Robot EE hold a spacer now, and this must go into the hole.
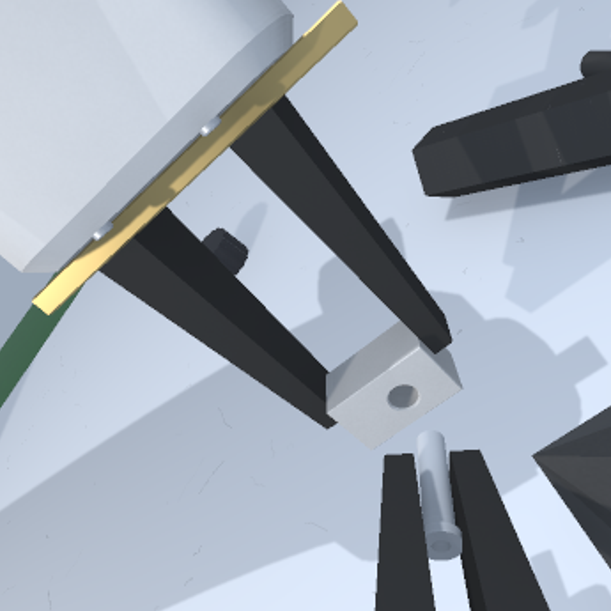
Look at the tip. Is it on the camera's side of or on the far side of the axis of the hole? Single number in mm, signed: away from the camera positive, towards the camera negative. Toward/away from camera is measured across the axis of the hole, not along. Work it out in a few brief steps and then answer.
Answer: Tip at [430, 440], hole at [403, 398]
Gap along the axis ≈ 18.1 mm
Pushed straight in, it lands at [418, 388]
Its miss has a component of 6.6 px towards the camera
Scale that way ≈ 3.02 px/mm
Offset = 6.6 / 3.02 = 2.2 mm
Answer: -2.2
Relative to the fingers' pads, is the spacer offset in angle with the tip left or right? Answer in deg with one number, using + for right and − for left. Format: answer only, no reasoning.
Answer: +3
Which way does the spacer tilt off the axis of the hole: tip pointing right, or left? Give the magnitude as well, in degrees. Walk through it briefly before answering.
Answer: Tip at [430, 440]
20 mm back along its center line: [438, 516]
If it were straight, that would be at [448, 515]
The difference has a component of 10.2 px left
At about 5.13 px/mm, that's 10.2 / 5.13 = 2.0 mm
Its tail end leans asin(2.0 / 20) = 6° that way, so its tip points right
Answer: right, 6°
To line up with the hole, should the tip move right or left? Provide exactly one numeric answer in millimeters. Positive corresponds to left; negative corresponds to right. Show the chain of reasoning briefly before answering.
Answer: Tip at [430, 440], hole at [403, 398]
Gap along the axis ≈ 18.1 mm
Pushed straight in, it lands at [418, 388]
Its miss has a component of 16.2 px right
Scale that way ≈ 3.9 px/mm
Offset = 16.2 / 3.9 = 4.2 mm
Answer: +4.2
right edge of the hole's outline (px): [418, 395]
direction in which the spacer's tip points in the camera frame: [0.05, -0.47, 0.88]
